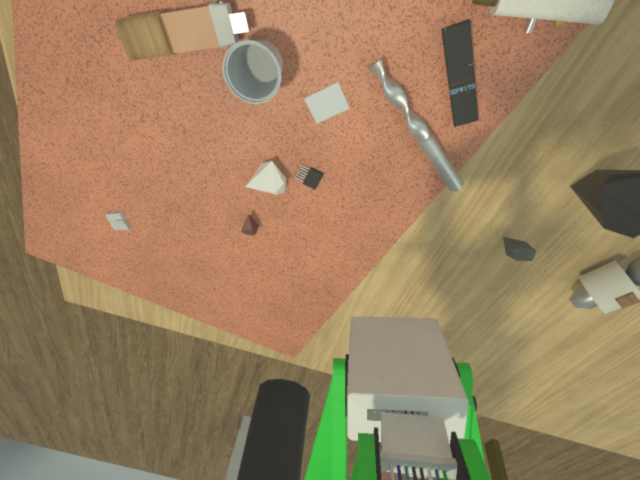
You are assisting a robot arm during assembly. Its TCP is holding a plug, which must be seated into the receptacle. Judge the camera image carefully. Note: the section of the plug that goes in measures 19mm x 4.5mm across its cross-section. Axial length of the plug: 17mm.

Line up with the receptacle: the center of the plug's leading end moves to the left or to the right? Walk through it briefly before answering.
Leading end at (411, 419), receptacle at (397, 416)
Gap along the axis ≈ 1.7 mm
Pushed straight in, it lands at (410, 415)
Its miss has a component of 13.7 px to the right
Scale that way ≈ 3.16 px/mm
Offset = 13.7 / 3.16 = 4.3 mm
Final answer: left
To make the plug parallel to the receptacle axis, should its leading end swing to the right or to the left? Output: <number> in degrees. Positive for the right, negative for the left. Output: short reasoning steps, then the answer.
Leading end at (411, 419)
10 mm back along its center line: (414, 446)
If it were straight, that would be at (416, 447)
The difference has a component of 1.6 px to the left
At about 3.51 px/mm, that's 1.6 / 3.51 = 0.5 mm
Its back end leans asin(0.5 / 10) = 3° that way, so its leading end points to the right
Final answer: -3
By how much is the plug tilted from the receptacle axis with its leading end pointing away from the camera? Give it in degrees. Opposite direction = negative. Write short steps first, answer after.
Leading end at (411, 419)
10 mm back along its center line: (414, 446)
If it were straight, that would be at (416, 447)
The difference has a component of 0.6 px nearer to the camera
At about 2.65 px/mm, that's 0.6 / 2.65 = 0.2 mm
Its back end leans asin(0.2 / 10) = 1° that way, so its leading end points further from the camera
Final answer: 1
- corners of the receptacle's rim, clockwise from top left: (366, 408), (428, 411), (427, 423), (366, 420)
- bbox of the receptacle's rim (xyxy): [366, 408, 428, 423]
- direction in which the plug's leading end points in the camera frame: [0.15, -0.31, 0.94]
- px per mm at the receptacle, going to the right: 3.1
